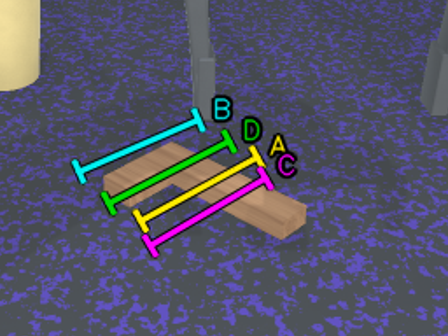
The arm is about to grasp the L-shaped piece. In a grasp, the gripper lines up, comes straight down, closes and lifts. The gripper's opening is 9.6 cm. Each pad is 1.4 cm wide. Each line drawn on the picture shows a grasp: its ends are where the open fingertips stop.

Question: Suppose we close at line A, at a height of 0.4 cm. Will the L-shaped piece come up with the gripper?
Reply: Yes
